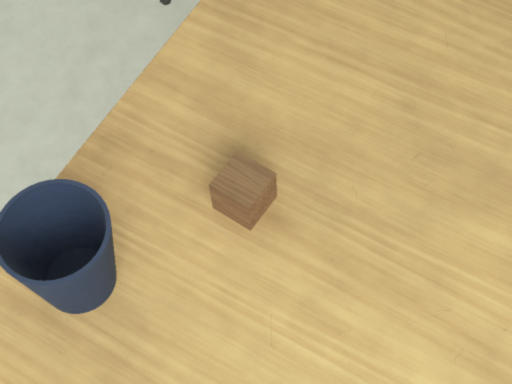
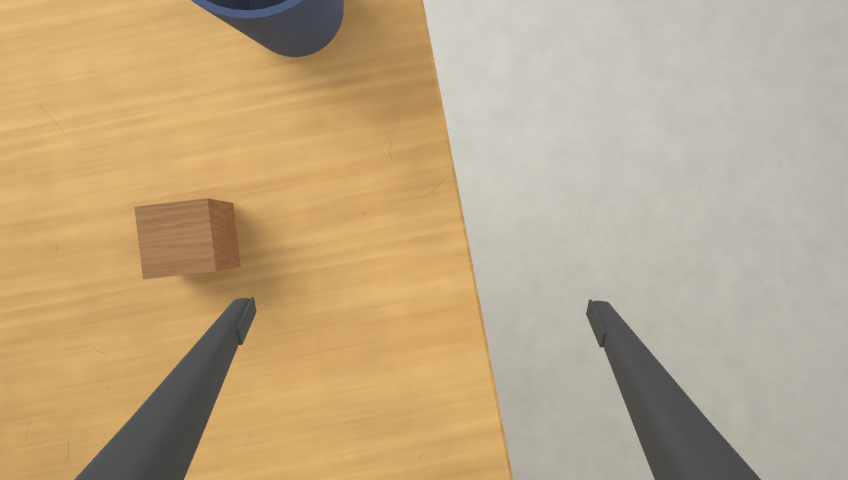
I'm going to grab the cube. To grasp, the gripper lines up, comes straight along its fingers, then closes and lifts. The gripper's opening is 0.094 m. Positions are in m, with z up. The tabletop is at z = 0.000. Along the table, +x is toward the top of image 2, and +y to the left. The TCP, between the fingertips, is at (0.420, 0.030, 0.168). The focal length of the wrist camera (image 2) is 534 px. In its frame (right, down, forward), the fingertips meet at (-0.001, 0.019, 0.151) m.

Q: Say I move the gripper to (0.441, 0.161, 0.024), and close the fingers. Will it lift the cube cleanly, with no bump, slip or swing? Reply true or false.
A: true

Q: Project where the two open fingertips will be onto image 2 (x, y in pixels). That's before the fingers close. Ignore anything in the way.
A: (98, 231) and (269, 232)
